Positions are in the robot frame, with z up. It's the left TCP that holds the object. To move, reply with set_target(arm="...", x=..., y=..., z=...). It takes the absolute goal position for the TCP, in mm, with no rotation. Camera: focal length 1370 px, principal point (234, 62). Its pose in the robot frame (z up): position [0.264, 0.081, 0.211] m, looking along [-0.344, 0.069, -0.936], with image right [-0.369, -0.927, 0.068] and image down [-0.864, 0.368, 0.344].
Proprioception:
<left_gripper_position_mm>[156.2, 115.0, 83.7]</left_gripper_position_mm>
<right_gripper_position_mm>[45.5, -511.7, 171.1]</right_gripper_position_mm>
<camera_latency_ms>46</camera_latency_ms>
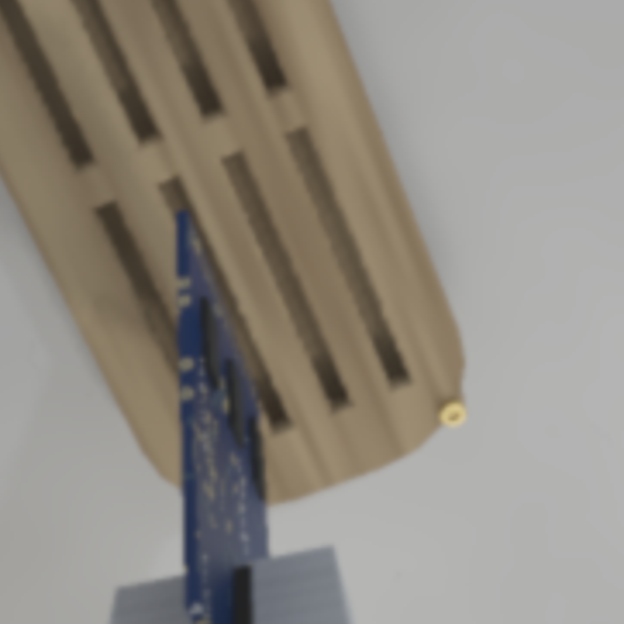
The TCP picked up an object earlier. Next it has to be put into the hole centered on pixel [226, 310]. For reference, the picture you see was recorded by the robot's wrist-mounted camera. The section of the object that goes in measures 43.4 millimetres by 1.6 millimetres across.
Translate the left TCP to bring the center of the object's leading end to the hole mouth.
set_target(arm="left", x=149.9, y=115.8, z=73.7)
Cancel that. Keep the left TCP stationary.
set_target(arm="left", x=156.2, y=115.0, z=83.7)
